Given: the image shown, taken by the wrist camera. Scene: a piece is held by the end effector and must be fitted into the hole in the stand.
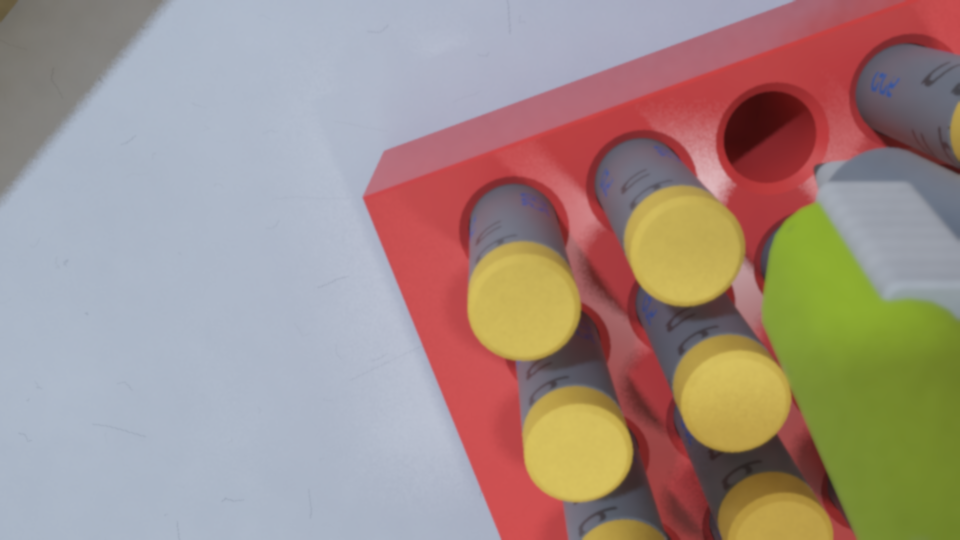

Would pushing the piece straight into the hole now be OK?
Yes. It's lined up and straight, so push it straight in.
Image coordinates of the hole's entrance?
(772, 139)
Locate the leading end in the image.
(818, 168)
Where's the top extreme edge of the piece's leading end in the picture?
(818, 163)
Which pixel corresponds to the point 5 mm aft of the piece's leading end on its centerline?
(828, 175)
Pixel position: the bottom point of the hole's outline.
(768, 185)
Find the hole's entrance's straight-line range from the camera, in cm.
21.4 cm
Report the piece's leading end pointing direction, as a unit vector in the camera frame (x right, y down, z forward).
[0.00, -0.29, 0.96]
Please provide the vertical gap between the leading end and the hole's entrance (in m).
0.0295 m
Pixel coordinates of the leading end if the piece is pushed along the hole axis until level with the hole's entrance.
(771, 138)
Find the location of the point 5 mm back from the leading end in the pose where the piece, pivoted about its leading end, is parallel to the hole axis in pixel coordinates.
(827, 175)
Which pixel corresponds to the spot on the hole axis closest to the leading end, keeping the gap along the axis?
(819, 169)
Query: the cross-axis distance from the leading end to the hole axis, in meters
0.0003 m
